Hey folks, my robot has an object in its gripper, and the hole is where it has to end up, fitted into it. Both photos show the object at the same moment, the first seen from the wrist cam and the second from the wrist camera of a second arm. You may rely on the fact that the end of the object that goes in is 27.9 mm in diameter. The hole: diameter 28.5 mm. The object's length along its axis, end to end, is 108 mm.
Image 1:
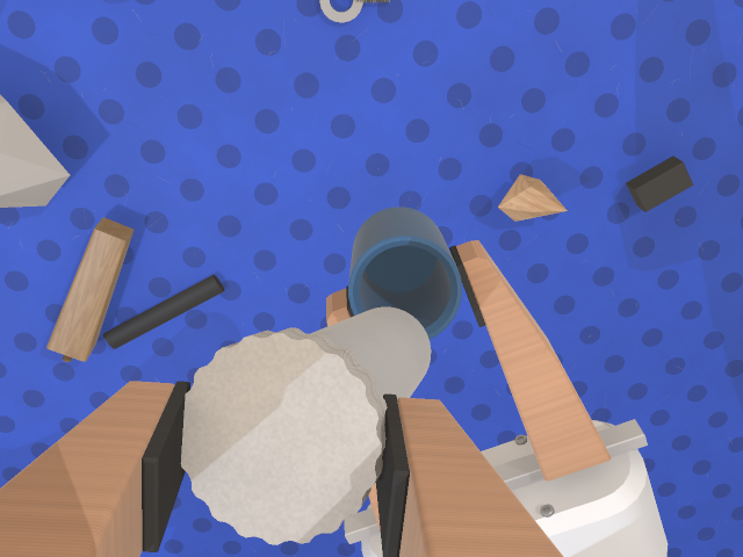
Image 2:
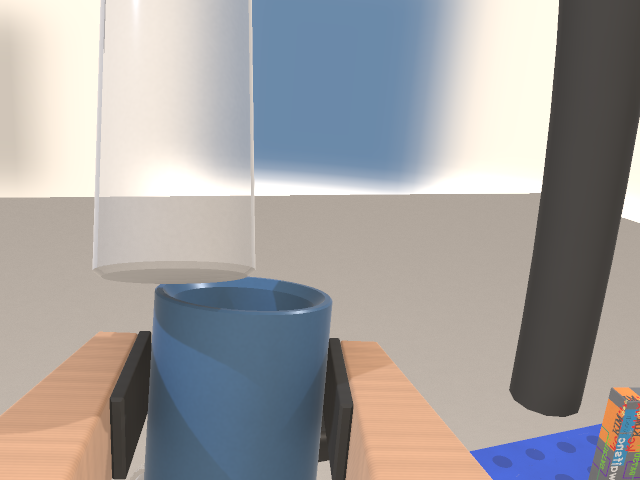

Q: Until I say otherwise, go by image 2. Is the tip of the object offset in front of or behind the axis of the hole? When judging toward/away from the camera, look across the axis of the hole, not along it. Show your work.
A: Image 2: tip at (176, 277), hole at (245, 291)
Image 1: tip at (386, 351), hole at (405, 291)
Let g be the gap along the axis, d the offset away from image 2's camera, and s the offset to the right in image 2
s ≈ -13.0 mm
In image 2 it looks 1.8 mm out along the axis: 0.98 g + 0.2 d + 0.01 s = 1.8
In image 1 it looks 17.3 mm out along the axis: 0.28 g - 0.92 d - 0.27 s = 17.3
Solving: g = 4.7 mm, d = -13.5 mm
Final answer: in front
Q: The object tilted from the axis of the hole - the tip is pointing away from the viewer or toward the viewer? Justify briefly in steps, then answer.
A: If it were straight, the object would be seen about 79° from end-on
It's seen about 96° from end-on
Its tail end leans 96 - 79 = 17° away from the viewer, so its tip points toward the viewer
Final answer: toward
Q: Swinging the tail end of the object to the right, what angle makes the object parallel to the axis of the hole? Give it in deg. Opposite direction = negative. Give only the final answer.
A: +4
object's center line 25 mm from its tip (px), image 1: (371, 363)
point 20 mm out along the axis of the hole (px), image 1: (408, 311)
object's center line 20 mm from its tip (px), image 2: (177, 167)
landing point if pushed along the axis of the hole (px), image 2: (174, 303)
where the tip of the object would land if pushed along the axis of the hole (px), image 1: (386, 345)
